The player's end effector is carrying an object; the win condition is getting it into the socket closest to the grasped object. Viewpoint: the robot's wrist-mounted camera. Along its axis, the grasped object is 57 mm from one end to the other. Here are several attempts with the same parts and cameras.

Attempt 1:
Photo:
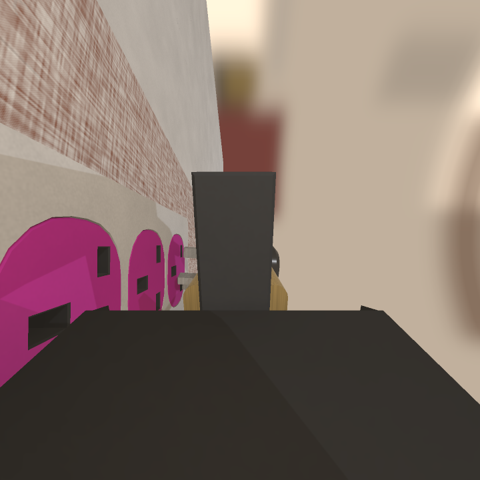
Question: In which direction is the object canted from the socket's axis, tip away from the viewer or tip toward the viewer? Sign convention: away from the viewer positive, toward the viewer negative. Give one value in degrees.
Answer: -6
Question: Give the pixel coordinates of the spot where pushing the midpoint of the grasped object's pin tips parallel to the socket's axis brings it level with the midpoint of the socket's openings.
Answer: (177, 273)
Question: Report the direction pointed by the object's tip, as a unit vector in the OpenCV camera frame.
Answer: [-0.99, -0.07, -0.10]

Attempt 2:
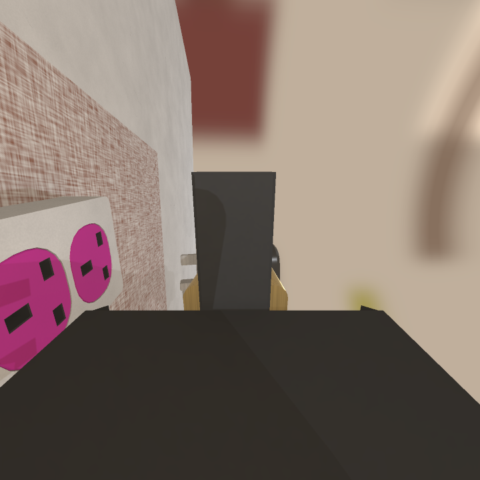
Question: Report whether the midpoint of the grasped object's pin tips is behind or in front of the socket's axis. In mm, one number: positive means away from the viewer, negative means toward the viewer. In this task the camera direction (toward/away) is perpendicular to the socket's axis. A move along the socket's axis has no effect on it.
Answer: 3.5
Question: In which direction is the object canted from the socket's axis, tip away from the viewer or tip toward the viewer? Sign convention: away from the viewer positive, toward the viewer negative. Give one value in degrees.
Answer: -6
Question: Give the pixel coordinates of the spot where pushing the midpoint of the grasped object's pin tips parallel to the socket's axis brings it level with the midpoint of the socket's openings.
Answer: (96, 284)
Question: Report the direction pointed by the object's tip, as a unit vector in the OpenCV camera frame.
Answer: [-0.98, 0.05, -0.21]
